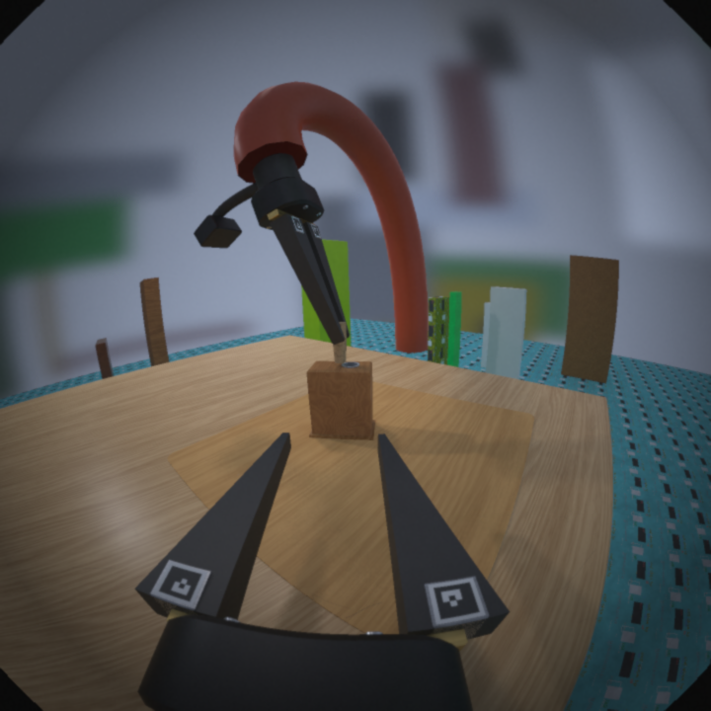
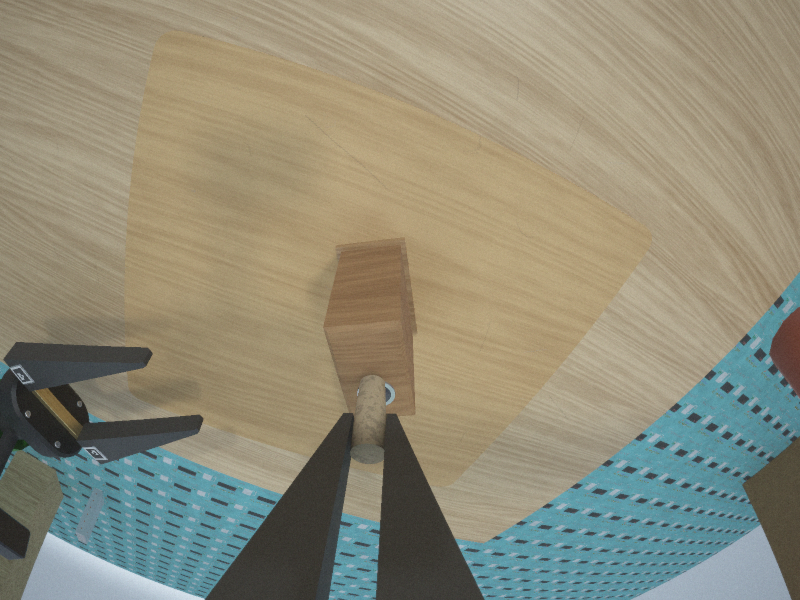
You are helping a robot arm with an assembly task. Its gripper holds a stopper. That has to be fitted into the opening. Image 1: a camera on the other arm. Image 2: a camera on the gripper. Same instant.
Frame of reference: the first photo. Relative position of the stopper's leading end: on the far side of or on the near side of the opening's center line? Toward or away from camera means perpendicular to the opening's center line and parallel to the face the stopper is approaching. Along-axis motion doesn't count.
far side
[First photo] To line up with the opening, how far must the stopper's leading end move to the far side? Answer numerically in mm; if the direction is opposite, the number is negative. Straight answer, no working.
-1.6
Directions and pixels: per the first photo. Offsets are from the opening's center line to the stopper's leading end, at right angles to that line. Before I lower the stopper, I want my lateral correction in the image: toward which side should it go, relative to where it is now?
The right.
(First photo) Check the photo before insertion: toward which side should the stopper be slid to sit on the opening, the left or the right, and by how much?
The right, 9.8 mm
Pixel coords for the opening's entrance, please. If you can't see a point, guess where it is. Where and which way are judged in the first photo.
(350, 364)
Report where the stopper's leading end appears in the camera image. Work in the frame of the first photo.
(340, 361)
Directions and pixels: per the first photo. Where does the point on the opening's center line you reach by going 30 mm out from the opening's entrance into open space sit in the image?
(349, 334)
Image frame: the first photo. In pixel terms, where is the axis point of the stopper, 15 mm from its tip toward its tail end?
(339, 347)
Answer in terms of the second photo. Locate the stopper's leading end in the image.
(372, 383)
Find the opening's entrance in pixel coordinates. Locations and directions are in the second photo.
(376, 394)
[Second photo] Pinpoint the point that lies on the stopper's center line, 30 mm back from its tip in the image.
(369, 436)
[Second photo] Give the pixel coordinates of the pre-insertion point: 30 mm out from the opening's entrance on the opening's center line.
(373, 445)
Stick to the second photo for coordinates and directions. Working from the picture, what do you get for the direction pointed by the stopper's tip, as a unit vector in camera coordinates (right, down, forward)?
[0.00, -0.57, 0.82]
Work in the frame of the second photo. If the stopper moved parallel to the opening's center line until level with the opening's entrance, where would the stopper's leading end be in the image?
(372, 380)
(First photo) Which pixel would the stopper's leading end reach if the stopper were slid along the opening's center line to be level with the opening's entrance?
(340, 364)
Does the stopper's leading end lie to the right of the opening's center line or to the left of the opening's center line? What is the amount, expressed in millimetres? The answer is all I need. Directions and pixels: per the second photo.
left, 2.0 mm
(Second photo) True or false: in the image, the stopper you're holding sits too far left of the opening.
True
